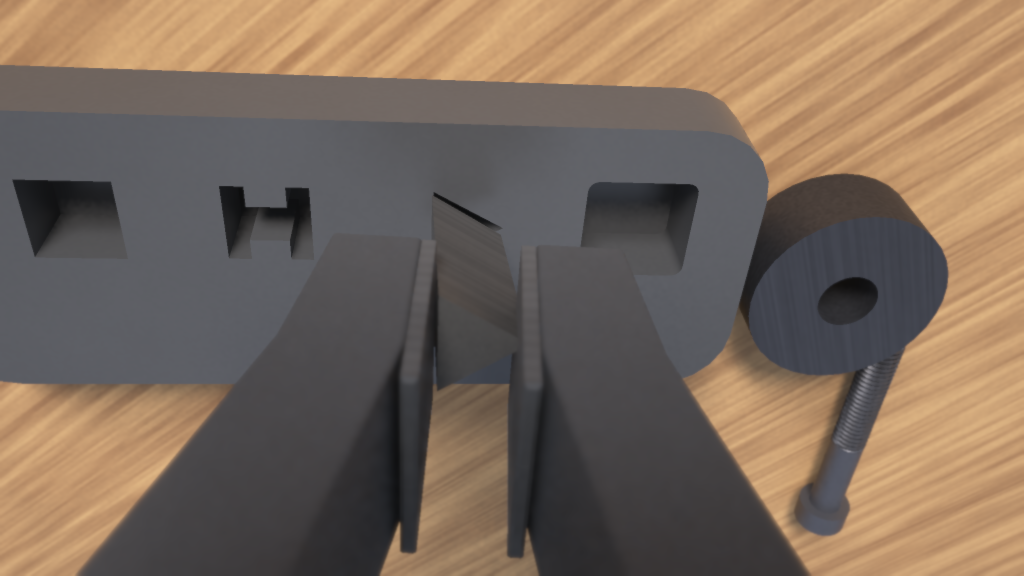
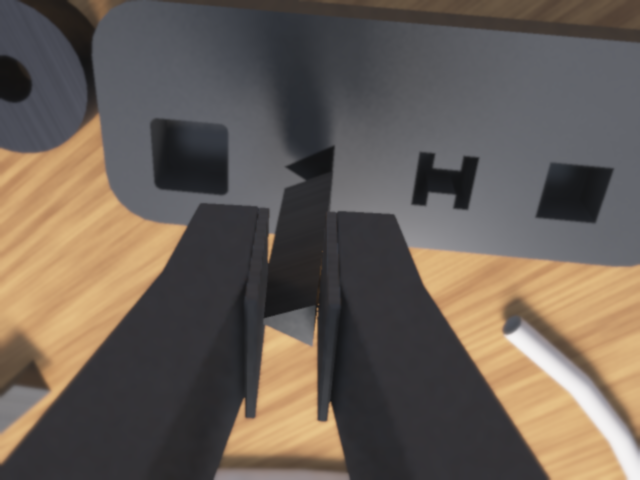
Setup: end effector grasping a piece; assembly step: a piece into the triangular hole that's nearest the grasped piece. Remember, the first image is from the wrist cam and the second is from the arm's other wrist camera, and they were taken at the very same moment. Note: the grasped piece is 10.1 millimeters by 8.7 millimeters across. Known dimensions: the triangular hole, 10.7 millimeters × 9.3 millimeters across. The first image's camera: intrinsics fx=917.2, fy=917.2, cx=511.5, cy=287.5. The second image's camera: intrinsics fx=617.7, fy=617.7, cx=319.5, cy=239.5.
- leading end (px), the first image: (454, 234)
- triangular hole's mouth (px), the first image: (456, 227)
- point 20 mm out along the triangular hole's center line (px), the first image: (460, 323)
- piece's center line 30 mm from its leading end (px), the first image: (468, 339)
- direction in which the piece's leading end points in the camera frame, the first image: [-0.10, -0.39, 0.92]
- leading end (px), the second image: (315, 191)
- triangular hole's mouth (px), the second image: (316, 169)
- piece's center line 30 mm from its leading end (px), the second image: (295, 319)
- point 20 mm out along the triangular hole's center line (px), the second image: (307, 219)
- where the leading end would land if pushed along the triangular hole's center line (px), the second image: (317, 180)
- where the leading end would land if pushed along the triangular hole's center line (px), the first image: (453, 213)

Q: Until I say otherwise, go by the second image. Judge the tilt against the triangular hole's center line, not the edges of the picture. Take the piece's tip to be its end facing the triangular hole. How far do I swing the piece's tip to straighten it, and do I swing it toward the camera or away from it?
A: 14°, away from the camera

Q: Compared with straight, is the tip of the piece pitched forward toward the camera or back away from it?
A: The tip is pitched forward toward the camera.

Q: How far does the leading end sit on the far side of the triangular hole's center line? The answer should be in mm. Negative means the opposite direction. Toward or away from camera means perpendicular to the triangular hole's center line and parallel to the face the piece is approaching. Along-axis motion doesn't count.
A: 2

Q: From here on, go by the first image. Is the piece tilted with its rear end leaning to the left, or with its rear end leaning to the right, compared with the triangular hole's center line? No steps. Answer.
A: right

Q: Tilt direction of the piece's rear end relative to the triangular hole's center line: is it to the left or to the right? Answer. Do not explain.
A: right

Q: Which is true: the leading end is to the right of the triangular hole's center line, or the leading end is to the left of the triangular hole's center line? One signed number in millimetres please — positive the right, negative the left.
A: 0

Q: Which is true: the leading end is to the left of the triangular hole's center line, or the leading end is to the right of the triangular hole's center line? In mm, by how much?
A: 0 mm
